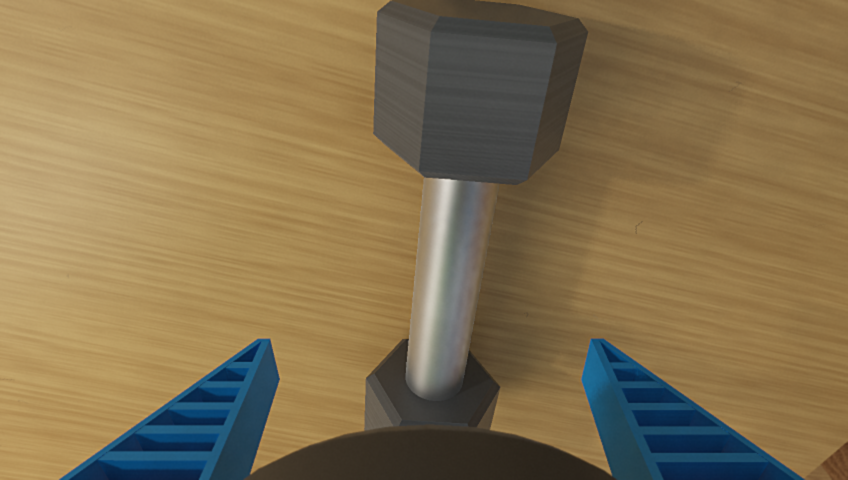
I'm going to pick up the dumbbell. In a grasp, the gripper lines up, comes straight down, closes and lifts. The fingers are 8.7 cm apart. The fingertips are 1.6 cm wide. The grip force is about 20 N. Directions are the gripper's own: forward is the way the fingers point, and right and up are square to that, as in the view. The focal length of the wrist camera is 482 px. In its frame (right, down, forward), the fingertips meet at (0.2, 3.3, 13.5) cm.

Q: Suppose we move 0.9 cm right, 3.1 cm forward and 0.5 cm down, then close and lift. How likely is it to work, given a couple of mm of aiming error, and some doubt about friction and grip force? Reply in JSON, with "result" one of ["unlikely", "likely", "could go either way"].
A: {"result": "unlikely"}

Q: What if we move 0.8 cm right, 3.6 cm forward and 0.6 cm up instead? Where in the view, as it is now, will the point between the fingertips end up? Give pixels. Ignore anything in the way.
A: (452, 267)

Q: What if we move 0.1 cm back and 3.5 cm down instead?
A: (430, 441)
